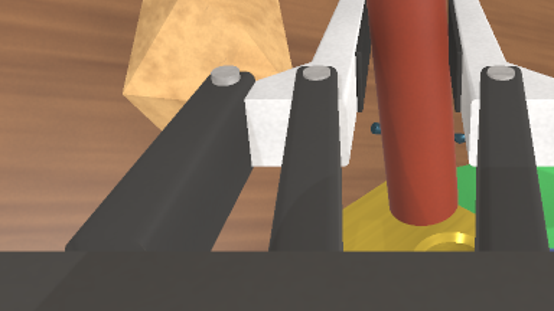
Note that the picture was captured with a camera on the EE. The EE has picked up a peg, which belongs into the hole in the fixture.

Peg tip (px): (423, 202)
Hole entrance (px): (454, 261)
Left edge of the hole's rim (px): (418, 258)
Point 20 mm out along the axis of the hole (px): (459, 194)
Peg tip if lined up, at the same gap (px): (457, 226)
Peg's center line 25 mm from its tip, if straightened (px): (428, 117)
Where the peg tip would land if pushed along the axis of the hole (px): (421, 236)
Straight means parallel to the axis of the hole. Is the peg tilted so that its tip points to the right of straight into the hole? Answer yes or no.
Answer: yes
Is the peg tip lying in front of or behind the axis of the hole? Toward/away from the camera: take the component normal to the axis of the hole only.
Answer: Behind
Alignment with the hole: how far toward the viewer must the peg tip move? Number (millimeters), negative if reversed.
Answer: 7.9
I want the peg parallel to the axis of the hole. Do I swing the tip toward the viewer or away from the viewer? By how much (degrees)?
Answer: 1° toward
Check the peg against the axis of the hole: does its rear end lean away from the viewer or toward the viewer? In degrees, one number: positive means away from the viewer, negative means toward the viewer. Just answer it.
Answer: -1
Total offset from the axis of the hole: 11.8 mm
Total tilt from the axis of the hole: 6°
